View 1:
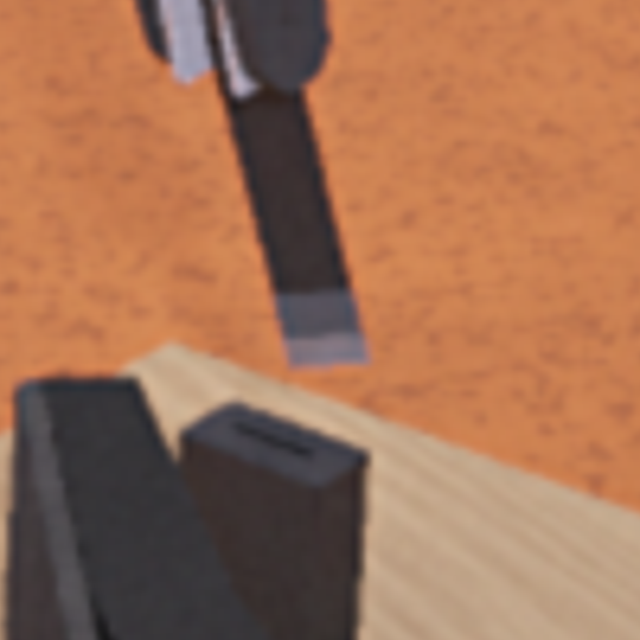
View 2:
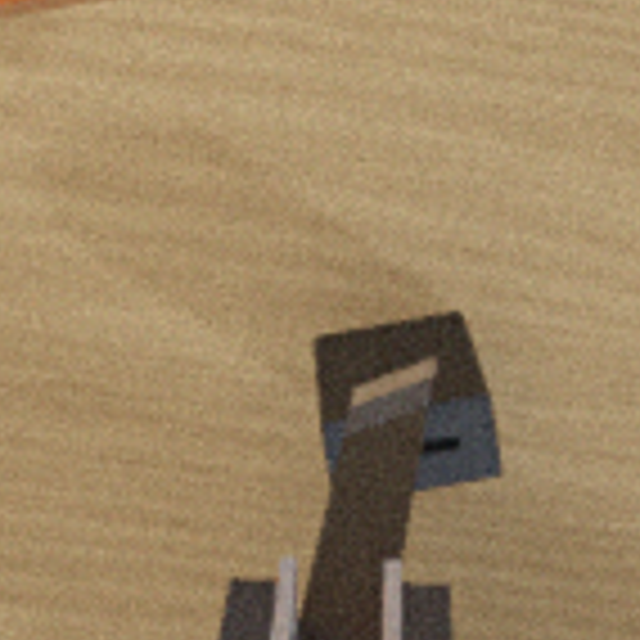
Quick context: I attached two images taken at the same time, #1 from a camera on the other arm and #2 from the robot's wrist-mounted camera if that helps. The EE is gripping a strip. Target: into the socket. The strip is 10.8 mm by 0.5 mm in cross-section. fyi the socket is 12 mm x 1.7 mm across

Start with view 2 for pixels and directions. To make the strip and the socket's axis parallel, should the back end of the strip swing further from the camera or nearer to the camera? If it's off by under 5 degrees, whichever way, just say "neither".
Nearer

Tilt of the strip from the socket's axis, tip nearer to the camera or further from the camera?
Nearer

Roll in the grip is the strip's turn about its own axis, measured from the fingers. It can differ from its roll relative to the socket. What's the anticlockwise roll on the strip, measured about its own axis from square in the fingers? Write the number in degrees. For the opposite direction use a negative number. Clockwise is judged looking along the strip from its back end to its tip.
28.1

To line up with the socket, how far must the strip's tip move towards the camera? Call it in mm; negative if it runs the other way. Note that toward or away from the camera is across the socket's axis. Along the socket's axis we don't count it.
-13

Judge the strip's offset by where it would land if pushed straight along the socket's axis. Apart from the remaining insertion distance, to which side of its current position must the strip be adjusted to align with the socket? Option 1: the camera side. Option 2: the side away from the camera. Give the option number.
2

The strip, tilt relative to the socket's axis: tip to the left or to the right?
Right

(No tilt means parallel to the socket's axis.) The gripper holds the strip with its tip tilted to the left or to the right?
The tip is tilted to the right.

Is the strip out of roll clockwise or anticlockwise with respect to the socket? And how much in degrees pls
18.2 degrees anticlockwise
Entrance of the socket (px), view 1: [273, 438]
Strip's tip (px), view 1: [329, 365]
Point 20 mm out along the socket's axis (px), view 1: [276, 287]
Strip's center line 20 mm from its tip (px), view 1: [293, 217]
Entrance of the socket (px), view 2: [412, 451]
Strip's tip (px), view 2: [394, 375]
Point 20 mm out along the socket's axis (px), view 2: [429, 533]
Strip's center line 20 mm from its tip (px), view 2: [374, 475]
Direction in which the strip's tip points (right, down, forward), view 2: [0.12, -0.31, 0.94]
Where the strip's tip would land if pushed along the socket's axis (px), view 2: [391, 359]
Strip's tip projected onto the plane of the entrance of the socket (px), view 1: [328, 400]
